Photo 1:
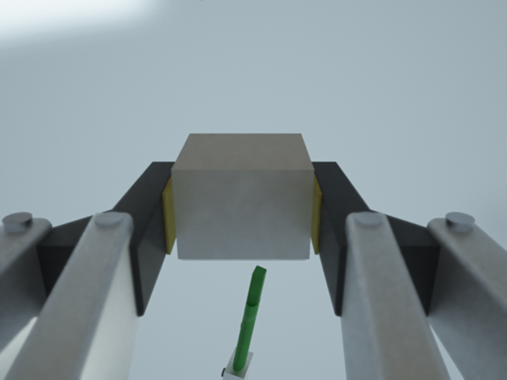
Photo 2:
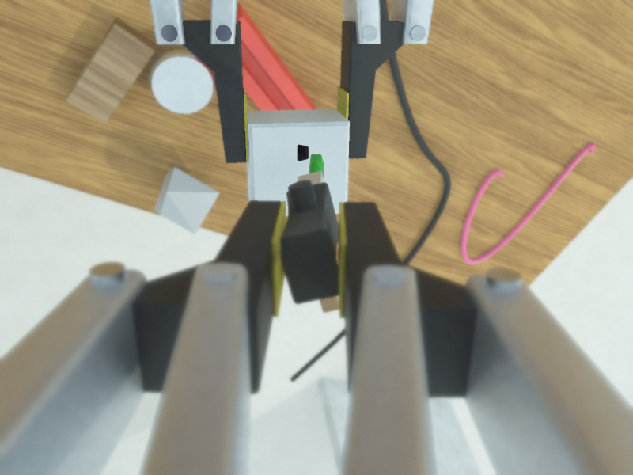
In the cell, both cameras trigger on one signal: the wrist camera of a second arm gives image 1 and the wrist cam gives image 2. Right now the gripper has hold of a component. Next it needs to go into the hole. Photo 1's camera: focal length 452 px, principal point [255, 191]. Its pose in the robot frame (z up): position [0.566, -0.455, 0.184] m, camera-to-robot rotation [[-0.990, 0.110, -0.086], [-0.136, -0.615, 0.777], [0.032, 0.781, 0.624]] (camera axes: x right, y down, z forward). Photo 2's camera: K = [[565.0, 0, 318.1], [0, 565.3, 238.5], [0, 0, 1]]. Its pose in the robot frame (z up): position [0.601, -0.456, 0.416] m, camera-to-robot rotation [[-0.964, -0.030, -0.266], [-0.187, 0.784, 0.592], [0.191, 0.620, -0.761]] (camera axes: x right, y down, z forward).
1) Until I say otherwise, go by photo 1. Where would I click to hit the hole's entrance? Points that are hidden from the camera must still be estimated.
[247, 244]
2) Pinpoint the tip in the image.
[260, 270]
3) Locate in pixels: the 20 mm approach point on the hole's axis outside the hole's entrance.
[248, 308]
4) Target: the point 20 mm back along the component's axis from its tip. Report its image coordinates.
[246, 330]
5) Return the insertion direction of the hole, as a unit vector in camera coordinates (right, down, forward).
[0.00, -0.92, -0.38]
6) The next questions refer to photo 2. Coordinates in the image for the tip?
[317, 161]
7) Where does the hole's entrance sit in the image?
[302, 152]
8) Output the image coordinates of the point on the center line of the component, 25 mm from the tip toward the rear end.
[315, 186]
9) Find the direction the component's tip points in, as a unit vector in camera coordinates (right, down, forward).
[0.02, -0.39, 0.92]
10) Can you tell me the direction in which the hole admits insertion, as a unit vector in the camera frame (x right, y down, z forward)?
[-0.17, -0.38, 0.91]
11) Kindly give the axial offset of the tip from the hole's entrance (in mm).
8.3
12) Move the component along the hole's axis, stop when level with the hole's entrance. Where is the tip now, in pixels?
[313, 154]
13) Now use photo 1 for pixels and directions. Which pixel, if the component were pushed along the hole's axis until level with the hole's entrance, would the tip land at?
[260, 243]
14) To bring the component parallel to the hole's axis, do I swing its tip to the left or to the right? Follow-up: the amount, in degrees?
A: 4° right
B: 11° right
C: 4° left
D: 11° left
D
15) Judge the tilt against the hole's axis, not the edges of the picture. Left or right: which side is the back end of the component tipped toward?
Left
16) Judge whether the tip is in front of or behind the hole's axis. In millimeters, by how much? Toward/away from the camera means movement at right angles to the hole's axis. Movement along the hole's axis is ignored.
0.6 mm behind
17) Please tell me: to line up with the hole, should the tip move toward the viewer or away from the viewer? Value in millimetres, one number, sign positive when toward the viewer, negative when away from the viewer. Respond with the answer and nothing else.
+0.6
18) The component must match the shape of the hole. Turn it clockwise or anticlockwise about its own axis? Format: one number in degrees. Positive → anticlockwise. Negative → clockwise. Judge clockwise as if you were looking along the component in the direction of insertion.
-15
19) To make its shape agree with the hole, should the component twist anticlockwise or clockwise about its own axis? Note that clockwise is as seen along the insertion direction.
clockwise
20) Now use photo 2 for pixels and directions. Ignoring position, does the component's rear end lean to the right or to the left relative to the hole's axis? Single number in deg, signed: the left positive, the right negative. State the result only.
+11
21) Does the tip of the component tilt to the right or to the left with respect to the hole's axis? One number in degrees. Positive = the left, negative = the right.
-11
